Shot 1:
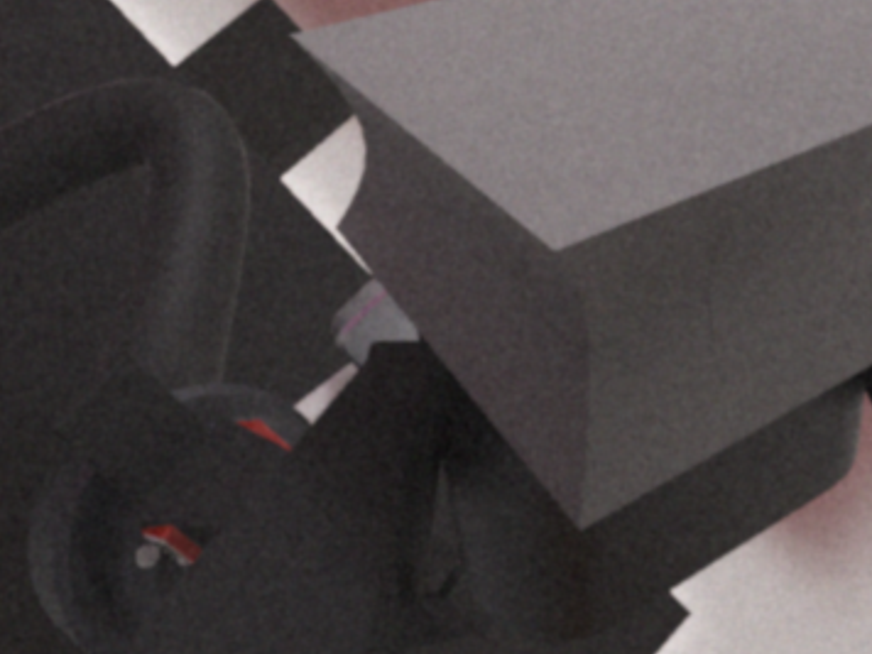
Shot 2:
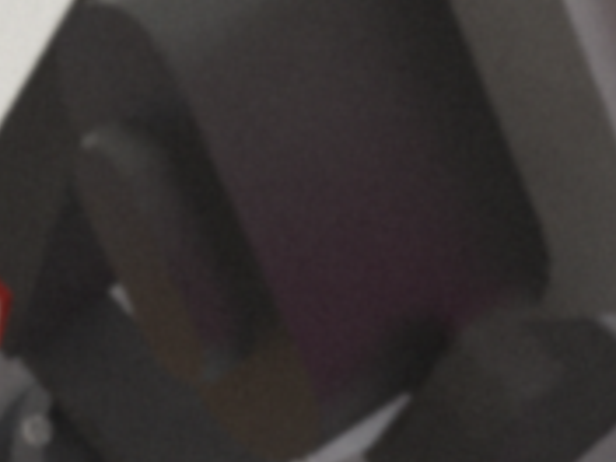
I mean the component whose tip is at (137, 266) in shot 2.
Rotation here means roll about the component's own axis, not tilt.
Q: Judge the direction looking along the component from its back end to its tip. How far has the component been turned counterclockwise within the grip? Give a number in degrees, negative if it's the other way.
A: 31
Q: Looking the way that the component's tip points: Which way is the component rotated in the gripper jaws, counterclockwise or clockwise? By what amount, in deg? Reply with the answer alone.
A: counterclockwise, 31°
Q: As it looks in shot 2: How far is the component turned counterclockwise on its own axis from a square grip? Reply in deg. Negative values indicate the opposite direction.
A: -31
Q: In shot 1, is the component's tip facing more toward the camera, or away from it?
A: away
